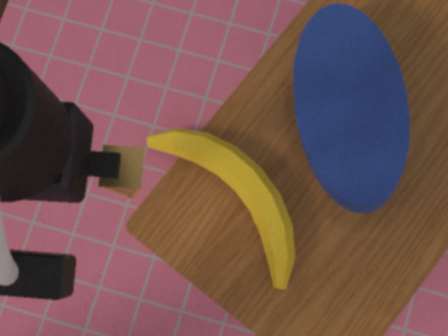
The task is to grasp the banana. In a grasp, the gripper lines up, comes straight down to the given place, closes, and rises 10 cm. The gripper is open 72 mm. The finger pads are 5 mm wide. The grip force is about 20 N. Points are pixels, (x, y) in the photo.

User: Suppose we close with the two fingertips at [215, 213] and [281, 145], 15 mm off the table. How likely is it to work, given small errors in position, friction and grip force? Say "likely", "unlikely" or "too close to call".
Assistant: too close to call
